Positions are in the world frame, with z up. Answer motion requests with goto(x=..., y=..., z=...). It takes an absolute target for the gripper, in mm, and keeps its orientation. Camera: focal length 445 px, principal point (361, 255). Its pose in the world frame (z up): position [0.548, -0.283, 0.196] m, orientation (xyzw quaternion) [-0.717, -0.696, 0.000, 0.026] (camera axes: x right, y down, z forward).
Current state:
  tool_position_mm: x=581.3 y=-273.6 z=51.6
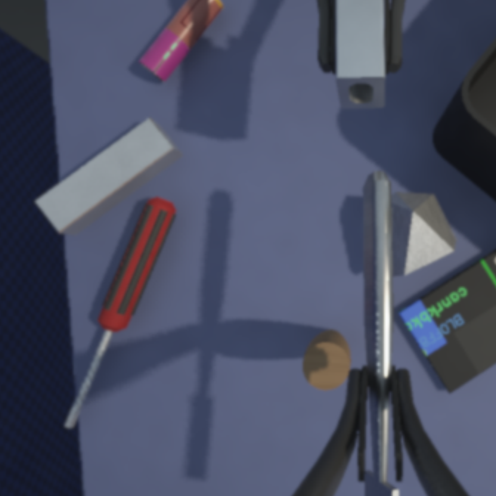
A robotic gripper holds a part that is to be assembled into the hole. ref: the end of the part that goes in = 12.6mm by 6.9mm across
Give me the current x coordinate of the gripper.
581.3 mm
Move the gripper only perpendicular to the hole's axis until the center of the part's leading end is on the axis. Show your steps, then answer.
Now at x=581.3 y=-273.6 z=51.6
Move by x=-0.4 y=-5.0 z=2.9
x: 581.3 - 0.4 = 580.9
y: -273.6 - 5.0 = -278.6
z: 51.6 + 2.9 = 54.5
=> goto(x=580.9, y=-278.6, z=54.5)
